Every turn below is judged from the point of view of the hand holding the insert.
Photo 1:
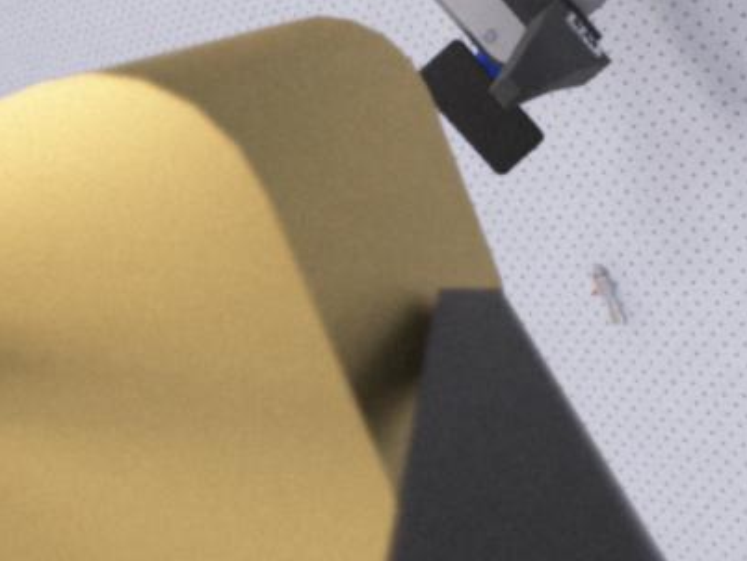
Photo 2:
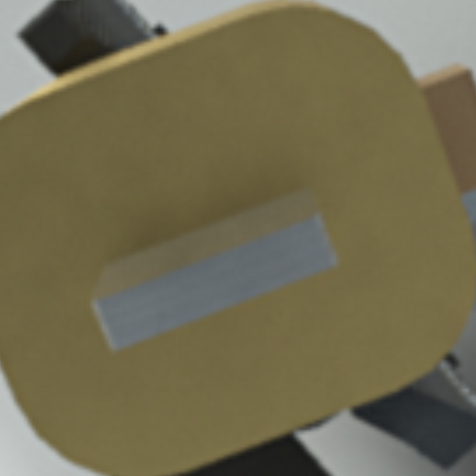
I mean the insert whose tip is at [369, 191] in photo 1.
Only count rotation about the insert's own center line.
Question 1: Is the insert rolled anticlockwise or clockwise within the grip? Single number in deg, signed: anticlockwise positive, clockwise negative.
21

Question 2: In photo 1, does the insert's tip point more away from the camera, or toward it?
Away
